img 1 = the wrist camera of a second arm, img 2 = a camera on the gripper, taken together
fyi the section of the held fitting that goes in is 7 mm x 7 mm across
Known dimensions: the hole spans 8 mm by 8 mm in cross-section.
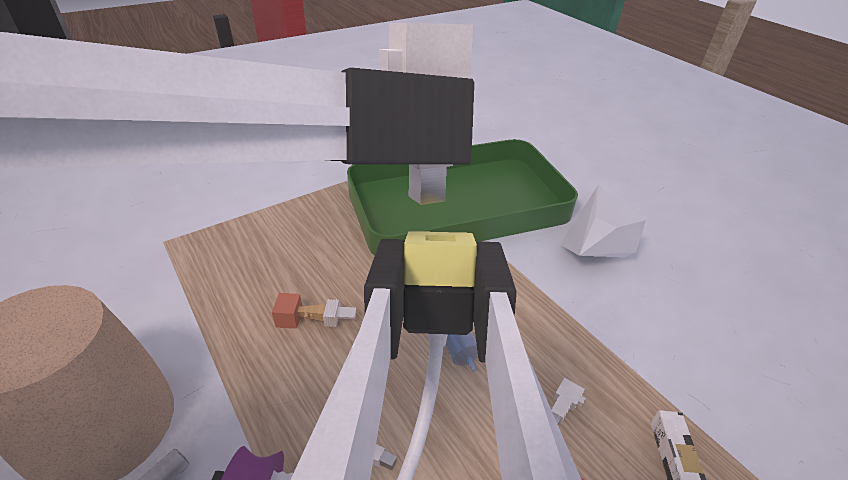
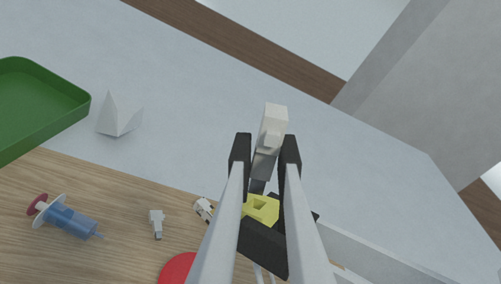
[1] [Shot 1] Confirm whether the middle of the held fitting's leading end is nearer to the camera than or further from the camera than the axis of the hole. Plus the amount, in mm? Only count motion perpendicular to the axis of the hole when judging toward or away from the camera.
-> nearer, 1 mm
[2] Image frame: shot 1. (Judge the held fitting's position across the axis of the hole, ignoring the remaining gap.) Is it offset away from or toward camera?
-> Toward
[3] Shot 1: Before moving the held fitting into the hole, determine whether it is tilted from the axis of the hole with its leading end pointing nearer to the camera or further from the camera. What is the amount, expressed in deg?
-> further, 12.0 deg
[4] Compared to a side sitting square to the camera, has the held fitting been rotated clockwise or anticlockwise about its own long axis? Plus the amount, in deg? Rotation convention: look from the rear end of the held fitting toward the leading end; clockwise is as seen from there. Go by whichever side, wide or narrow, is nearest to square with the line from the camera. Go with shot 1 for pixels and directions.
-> anticlockwise, 27.2 deg
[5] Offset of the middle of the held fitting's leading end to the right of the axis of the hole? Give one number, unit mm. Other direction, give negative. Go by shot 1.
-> -4
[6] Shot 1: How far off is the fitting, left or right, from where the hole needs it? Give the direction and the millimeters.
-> 4 mm left
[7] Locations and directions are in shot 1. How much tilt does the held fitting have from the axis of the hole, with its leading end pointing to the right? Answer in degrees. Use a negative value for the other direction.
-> -0.2
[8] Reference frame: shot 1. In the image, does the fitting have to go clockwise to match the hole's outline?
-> Yes.
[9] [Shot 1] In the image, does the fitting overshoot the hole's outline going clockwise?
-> No.
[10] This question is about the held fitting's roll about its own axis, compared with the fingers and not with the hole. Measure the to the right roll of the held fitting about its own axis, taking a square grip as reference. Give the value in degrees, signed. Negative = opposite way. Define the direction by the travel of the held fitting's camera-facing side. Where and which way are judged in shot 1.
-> -0.5
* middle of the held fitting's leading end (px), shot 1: (426, 199)
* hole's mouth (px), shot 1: (440, 238)
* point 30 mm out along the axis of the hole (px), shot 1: (443, 121)
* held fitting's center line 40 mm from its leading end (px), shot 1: (430, 29)
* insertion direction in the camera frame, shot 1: [-0.02, 0.98, 0.20]
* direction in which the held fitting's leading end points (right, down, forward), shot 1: [-0.02, 0.92, 0.40]
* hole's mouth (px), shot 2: (256, 203)
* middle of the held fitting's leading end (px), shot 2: (255, 190)
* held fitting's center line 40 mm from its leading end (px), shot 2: (275, 113)
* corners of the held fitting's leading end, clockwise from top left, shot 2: (248, 184), (262, 187), (262, 196), (247, 193)
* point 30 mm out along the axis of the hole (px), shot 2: (258, 148)
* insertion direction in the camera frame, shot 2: [-0.02, 0.92, 0.38]
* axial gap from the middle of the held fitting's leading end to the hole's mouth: 10 mm
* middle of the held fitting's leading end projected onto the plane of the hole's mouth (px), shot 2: (254, 208)
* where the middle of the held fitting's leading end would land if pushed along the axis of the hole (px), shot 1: (425, 238)
